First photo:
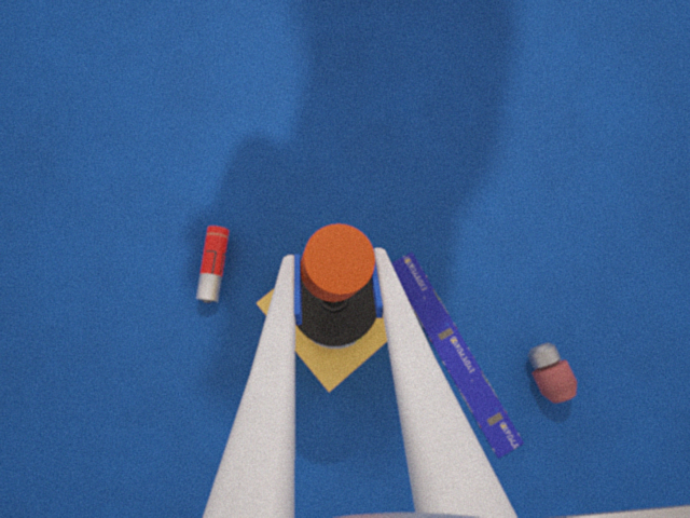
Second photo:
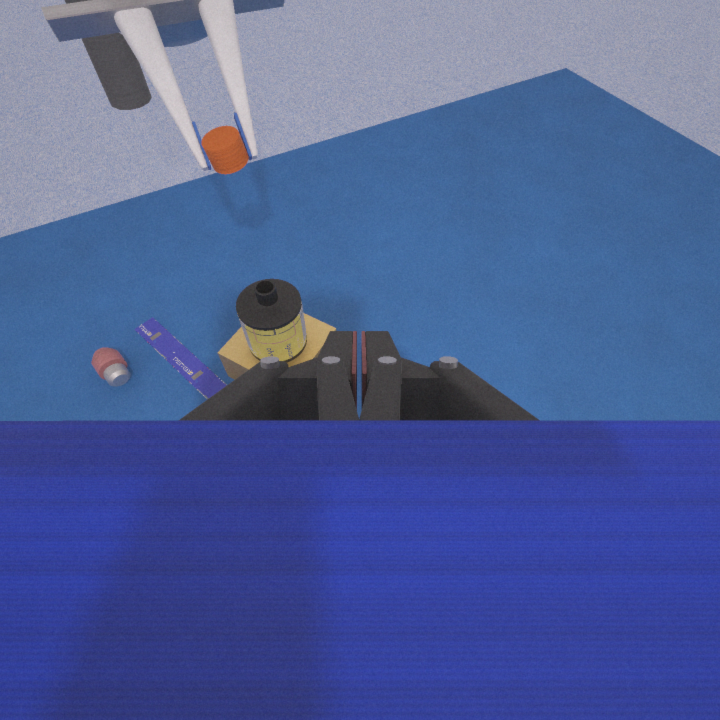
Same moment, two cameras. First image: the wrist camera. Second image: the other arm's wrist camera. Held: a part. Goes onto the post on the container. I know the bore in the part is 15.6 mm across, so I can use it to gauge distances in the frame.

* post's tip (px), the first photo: (334, 295)
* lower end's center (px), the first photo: (332, 269)
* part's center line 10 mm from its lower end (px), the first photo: (337, 261)
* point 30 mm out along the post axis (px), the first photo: (332, 285)
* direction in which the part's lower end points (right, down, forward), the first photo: [-0.17, 0.23, 0.96]
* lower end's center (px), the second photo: (230, 162)
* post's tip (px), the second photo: (264, 287)
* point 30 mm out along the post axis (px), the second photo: (256, 254)
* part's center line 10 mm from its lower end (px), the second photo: (223, 144)
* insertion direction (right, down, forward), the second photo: [-0.01, 0.55, 0.83]
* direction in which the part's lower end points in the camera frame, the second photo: [0.14, 0.48, 0.87]
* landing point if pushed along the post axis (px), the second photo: (261, 283)
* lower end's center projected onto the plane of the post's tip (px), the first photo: (336, 304)
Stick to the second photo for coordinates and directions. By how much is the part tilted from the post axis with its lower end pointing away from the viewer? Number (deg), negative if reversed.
+2
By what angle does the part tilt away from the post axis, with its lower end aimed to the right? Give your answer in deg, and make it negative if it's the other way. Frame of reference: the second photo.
+10
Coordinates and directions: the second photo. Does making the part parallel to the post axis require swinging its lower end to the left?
yes
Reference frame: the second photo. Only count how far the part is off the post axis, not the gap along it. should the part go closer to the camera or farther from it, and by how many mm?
closer to the camera, 4.5 mm
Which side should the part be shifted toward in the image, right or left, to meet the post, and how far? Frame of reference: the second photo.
Right, 1.5 mm
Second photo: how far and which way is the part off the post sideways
1.5 mm left
